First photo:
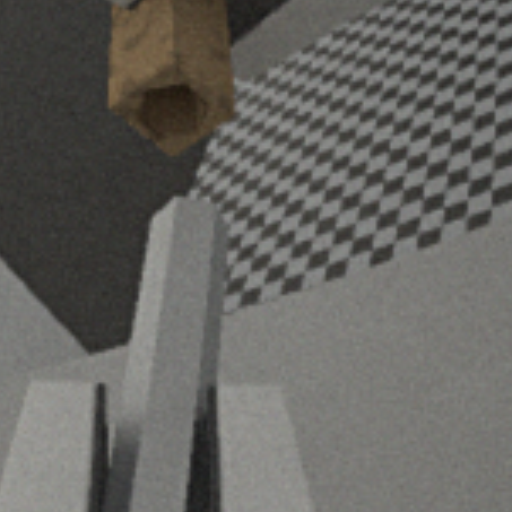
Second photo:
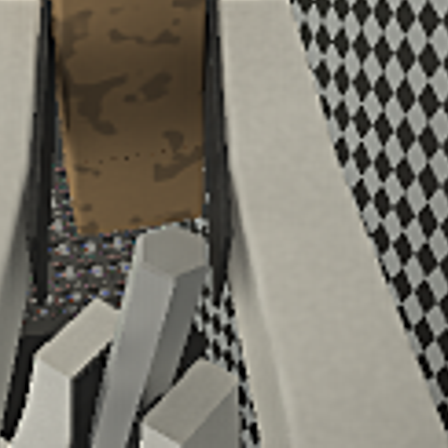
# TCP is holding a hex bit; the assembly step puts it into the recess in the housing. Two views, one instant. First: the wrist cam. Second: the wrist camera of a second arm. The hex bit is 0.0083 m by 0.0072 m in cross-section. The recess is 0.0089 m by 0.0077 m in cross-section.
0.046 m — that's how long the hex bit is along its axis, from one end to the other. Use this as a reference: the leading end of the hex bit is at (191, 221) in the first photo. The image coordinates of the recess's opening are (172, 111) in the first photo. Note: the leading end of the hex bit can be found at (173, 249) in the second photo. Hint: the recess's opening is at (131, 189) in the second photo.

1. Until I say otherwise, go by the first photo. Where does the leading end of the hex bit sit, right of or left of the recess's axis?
right
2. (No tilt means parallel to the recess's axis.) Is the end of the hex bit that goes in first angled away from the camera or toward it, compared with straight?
away
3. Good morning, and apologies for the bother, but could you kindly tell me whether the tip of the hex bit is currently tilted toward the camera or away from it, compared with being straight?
Away
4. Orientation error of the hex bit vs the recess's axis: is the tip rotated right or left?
right
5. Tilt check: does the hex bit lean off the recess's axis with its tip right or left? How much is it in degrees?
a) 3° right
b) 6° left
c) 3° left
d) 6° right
d
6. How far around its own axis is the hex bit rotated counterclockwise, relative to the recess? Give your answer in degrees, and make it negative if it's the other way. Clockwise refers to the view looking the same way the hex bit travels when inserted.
-21
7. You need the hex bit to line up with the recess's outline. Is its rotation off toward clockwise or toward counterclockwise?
It's off toward clockwise.
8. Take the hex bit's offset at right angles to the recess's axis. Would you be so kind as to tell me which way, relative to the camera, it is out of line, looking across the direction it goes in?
Away from the camera
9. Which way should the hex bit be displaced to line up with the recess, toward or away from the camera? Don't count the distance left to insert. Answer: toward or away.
toward
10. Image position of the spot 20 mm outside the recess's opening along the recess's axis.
(175, 243)
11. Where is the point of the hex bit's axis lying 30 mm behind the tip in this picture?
(162, 444)
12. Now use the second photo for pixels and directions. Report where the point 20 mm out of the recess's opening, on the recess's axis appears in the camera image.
(137, 300)
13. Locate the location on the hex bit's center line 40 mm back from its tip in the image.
(124, 423)
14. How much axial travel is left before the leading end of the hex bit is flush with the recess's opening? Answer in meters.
0.0133 m
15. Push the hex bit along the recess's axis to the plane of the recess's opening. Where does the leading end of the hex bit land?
(173, 171)
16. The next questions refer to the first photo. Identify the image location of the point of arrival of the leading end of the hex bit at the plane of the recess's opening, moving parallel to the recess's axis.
(187, 137)
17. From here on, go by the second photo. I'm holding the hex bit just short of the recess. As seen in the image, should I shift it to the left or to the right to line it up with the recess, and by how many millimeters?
To the left, 3.9 mm
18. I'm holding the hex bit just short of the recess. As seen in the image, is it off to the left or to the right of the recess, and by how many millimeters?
To the right, 3.9 mm
